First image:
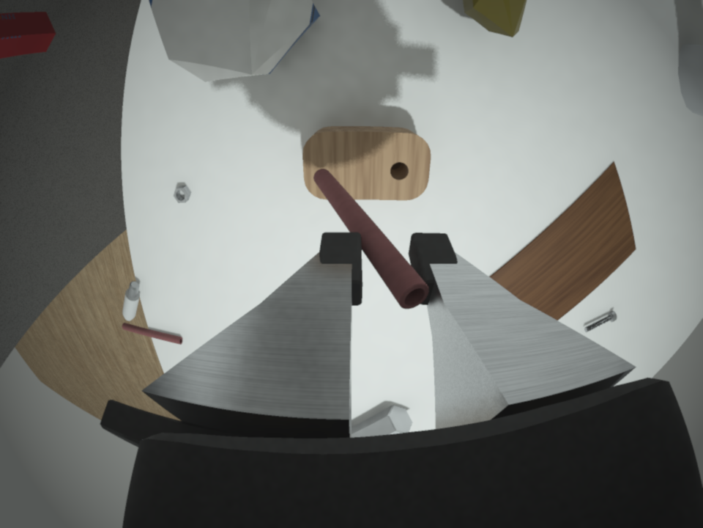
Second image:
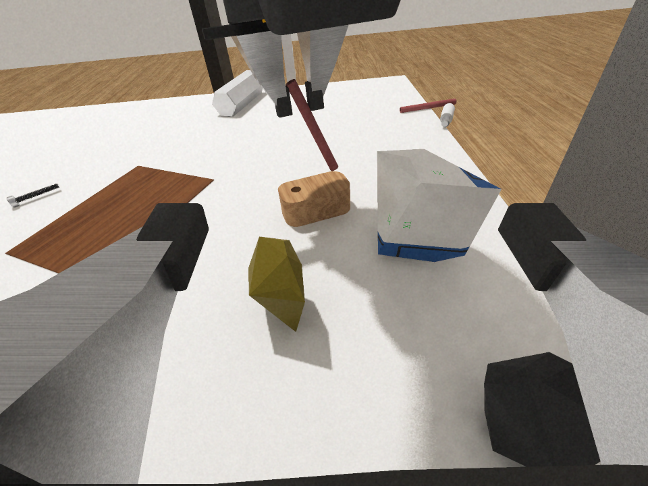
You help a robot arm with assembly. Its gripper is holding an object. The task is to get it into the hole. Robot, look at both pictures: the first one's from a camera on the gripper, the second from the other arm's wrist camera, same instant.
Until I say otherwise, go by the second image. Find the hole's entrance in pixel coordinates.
(296, 189)
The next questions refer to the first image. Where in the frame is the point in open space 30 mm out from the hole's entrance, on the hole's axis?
(411, 192)
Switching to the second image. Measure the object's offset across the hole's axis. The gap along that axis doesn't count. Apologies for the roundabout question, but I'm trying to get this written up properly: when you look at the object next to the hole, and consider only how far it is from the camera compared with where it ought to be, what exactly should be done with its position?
Move it closer to the camera
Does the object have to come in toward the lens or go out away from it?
in
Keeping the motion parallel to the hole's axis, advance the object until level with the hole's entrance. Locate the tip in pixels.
(334, 179)
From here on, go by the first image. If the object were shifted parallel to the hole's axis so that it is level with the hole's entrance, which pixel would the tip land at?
(324, 170)
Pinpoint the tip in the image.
(322, 176)
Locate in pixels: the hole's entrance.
(399, 171)
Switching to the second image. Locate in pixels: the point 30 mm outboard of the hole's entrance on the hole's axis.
(291, 156)
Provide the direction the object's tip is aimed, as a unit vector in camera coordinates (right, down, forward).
[0.43, 0.64, 0.63]
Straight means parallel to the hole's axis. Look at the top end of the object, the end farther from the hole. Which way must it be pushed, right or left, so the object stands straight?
Right
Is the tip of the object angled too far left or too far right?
Too far right
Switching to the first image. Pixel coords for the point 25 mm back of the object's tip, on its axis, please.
(341, 200)
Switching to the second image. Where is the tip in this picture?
(334, 167)
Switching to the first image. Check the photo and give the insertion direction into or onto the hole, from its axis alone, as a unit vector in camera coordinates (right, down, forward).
[0.00, -0.55, 0.83]
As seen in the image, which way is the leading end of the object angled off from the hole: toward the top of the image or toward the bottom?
top
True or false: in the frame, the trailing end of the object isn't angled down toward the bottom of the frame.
False
